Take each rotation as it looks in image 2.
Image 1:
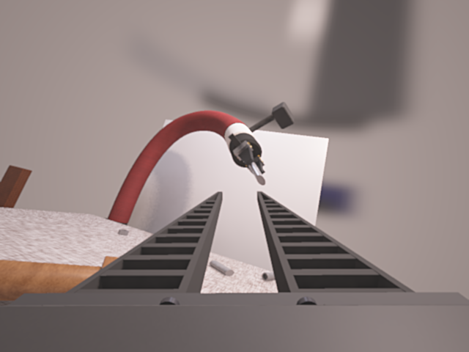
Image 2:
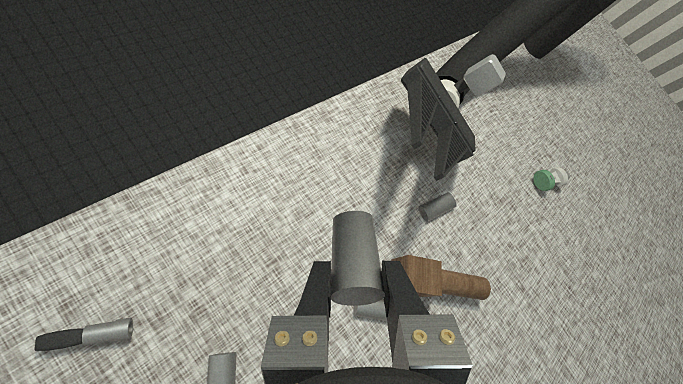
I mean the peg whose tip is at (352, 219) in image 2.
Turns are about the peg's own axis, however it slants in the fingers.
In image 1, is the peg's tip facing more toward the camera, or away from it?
toward
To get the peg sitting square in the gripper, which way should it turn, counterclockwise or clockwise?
clockwise
